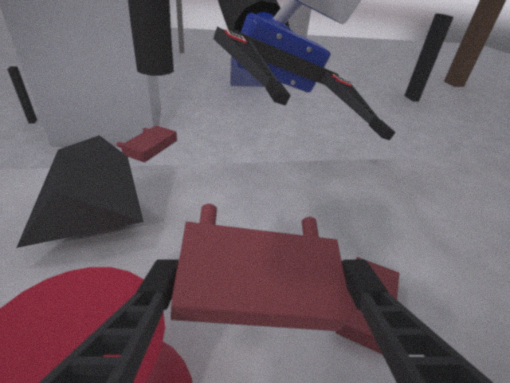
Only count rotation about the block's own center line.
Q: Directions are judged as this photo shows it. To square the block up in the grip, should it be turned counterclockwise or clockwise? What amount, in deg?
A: 12° counterclockwise
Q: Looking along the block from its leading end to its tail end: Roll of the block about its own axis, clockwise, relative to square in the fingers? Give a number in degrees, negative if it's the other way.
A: -12
